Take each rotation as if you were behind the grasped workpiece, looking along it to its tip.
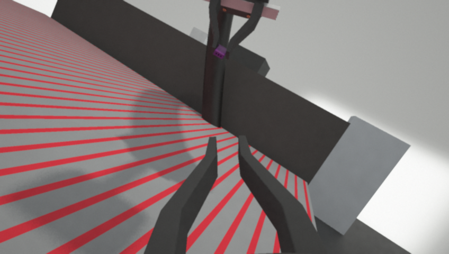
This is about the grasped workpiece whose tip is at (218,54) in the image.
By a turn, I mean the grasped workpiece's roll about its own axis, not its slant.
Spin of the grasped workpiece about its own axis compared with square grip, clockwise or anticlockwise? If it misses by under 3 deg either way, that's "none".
Anticlockwise
